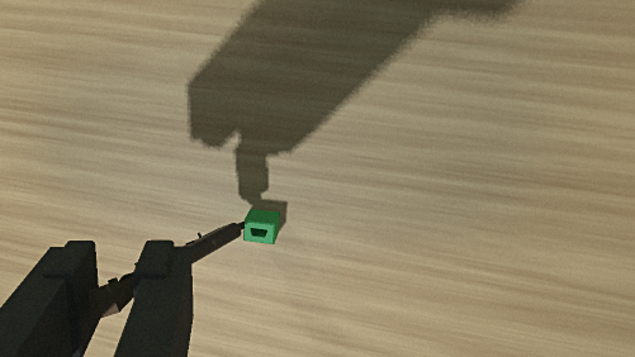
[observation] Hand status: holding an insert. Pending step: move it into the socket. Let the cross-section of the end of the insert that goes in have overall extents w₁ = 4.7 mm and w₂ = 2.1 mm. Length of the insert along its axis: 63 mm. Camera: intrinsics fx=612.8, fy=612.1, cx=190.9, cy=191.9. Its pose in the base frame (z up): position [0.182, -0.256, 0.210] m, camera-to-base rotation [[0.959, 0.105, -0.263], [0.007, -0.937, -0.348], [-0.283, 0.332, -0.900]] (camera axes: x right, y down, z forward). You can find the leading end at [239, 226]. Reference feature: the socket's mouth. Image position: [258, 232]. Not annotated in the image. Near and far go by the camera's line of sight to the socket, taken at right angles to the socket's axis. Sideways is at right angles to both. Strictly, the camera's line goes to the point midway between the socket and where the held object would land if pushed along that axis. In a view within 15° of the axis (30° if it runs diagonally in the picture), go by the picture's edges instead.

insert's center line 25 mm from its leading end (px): [194, 250]
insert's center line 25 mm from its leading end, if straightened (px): [218, 263]
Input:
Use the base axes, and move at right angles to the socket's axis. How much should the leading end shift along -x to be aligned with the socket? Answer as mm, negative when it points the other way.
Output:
-6
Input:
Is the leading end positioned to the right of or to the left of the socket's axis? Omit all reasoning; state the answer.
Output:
left
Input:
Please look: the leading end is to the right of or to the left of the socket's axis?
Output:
left
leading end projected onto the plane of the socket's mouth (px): [240, 224]
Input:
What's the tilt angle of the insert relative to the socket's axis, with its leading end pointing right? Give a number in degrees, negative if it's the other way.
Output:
17
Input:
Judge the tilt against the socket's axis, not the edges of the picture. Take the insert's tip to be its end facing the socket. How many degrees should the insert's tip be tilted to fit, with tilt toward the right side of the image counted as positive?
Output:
-17°
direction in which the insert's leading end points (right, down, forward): [0.53, -0.21, 0.82]
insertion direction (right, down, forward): [0.28, -0.33, 0.90]
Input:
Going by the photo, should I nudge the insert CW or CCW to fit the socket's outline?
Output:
Nudge it 30° CW.
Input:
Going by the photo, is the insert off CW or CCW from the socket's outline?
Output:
It's off 30° CCW.
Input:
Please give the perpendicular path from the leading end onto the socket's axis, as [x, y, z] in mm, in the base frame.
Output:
[5.7, -1.9, 0.0]
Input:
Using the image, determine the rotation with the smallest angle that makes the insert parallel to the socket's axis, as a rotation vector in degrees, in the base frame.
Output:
[5, 16, 0]
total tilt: 17°
